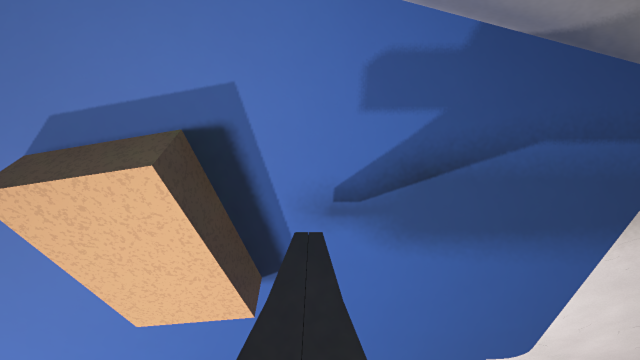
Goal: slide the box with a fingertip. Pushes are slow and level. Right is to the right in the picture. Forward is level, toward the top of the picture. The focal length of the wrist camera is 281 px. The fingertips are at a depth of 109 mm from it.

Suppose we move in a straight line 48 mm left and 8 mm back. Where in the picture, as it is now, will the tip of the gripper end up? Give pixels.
[190, 249]

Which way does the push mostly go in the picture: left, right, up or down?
left

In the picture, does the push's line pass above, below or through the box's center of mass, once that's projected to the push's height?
Through it

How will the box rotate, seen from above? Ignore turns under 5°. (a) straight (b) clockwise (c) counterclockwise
a
